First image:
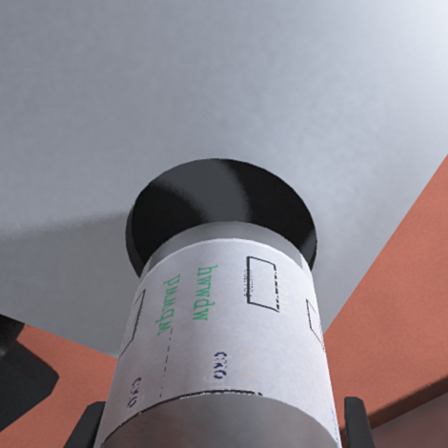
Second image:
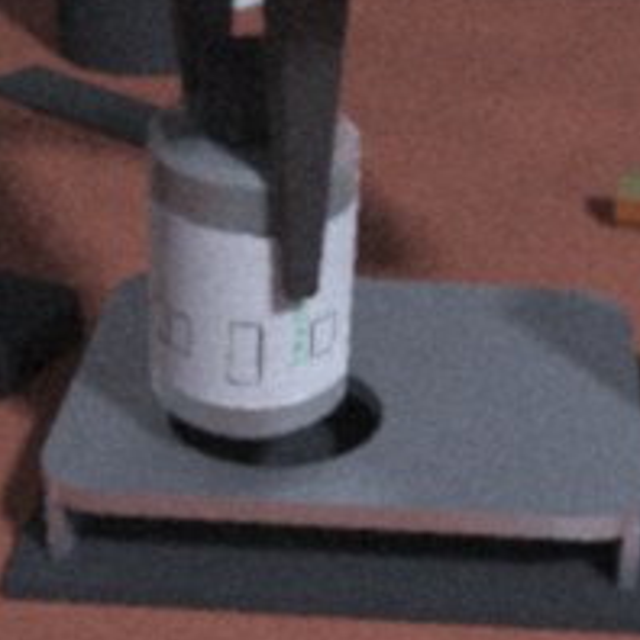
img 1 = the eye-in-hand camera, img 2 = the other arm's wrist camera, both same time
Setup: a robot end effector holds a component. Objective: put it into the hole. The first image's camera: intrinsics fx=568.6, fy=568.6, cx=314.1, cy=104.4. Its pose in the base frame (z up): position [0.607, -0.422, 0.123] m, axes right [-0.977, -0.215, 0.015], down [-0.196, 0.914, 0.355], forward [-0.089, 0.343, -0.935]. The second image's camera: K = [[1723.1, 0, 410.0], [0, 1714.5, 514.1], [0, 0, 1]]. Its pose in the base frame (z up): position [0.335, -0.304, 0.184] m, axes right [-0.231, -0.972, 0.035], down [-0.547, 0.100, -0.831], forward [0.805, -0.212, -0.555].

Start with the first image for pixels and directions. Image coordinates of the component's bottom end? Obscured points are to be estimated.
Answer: (227, 289)
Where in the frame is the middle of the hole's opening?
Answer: (221, 244)
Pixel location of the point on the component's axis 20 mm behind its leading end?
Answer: (224, 366)
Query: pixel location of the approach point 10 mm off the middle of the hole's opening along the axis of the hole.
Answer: (214, 274)
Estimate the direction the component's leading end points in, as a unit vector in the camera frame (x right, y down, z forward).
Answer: [-0.11, -0.35, 0.93]
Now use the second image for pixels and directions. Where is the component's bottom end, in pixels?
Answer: (248, 387)
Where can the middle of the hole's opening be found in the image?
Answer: (275, 410)
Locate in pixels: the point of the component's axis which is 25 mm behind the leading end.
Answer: (251, 268)
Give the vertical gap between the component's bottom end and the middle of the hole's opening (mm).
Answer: 7 mm
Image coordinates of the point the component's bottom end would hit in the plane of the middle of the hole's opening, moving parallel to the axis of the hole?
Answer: (248, 421)
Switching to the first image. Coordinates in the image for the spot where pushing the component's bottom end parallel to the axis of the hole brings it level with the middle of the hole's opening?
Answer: (231, 267)
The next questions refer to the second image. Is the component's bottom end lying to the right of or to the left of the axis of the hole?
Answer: left
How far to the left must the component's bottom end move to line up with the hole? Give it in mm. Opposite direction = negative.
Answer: -5
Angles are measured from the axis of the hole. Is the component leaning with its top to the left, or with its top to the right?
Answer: Top to the right
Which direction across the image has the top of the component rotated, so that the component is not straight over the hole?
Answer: Right
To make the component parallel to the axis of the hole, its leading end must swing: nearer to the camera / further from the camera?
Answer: nearer
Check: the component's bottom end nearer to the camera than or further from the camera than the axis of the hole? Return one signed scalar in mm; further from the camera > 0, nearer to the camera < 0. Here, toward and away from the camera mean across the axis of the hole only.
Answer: -4
